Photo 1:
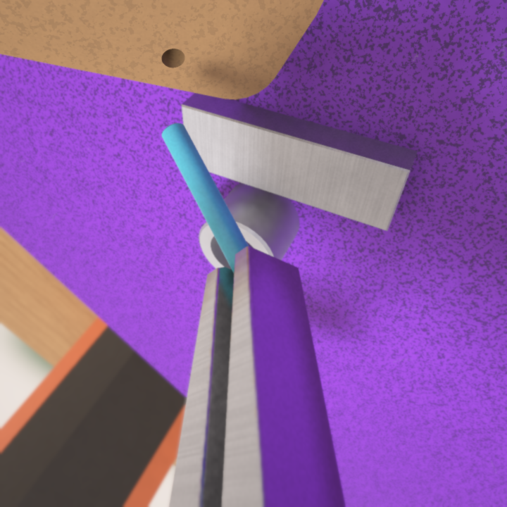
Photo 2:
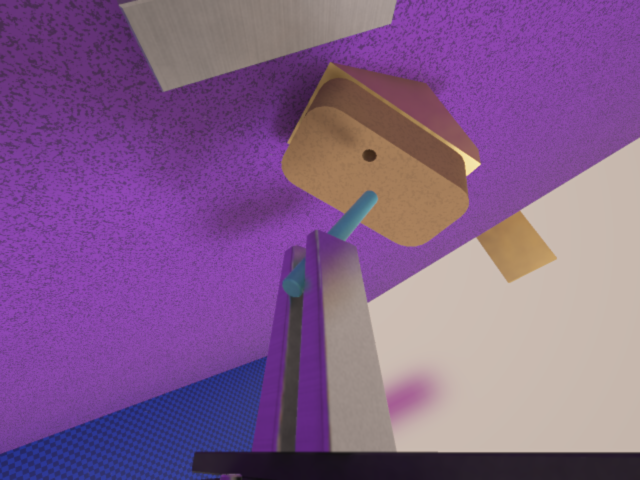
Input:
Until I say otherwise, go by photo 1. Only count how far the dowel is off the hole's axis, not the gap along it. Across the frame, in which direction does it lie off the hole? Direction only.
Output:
left
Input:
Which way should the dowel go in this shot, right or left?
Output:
It should go right.
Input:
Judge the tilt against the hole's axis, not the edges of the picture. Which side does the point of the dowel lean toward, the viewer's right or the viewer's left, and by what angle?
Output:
The viewer's left, 15.1°
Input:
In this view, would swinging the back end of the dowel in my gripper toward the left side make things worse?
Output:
No
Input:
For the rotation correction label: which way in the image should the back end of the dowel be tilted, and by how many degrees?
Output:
Left, 15.1°
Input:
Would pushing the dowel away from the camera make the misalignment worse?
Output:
No
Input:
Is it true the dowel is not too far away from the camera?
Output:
Yes
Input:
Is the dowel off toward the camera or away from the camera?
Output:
toward the camera
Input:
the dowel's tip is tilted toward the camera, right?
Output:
yes
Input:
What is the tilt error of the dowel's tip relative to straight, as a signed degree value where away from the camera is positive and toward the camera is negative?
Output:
-11.0°
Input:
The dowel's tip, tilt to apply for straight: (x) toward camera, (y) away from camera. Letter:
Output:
y
